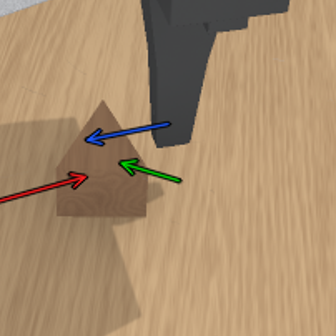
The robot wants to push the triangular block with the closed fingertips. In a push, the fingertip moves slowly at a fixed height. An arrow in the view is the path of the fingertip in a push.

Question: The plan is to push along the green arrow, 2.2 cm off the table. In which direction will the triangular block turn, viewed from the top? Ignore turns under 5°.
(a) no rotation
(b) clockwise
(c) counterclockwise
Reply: b
